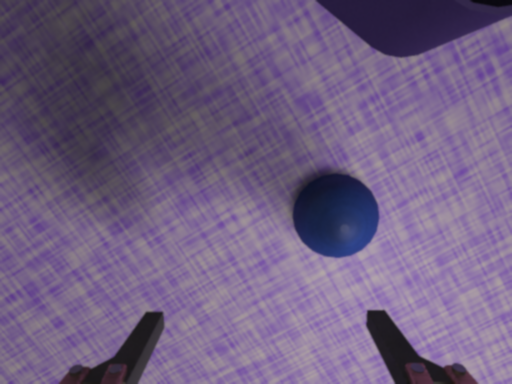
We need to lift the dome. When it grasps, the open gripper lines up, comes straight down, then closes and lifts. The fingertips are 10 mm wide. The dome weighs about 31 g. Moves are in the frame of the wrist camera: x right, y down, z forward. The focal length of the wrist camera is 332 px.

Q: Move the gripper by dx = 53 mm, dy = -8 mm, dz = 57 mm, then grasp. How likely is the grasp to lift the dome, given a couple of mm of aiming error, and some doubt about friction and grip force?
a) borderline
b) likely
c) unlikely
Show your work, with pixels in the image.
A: Open fingertips: (265, 275) and (417, 274)
Their height above the table: 15 mm
Way in: clear.
Between the pads: nothing. They close 8 mm to the side of it.
Answer: c
